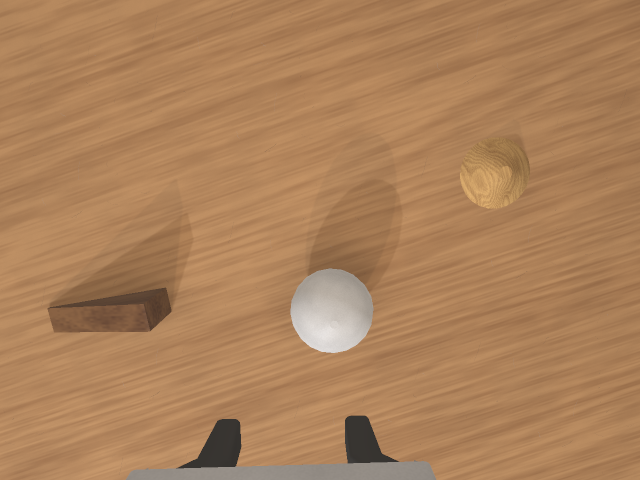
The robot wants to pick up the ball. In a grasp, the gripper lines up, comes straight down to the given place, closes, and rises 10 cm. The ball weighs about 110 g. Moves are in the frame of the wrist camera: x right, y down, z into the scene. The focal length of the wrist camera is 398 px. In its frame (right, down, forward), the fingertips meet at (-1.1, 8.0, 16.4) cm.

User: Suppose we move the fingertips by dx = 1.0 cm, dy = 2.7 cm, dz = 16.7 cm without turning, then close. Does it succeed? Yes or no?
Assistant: No

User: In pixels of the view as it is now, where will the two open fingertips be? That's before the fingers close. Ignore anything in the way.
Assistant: (293, 368) and (344, 367)

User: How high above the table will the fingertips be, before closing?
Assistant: 4.7 cm

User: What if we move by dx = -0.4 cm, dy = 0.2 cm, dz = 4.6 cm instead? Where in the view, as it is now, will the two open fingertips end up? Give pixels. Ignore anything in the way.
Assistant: (251, 396) and (332, 394)

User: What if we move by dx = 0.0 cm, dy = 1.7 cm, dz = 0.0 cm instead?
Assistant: (240, 477) and (345, 474)
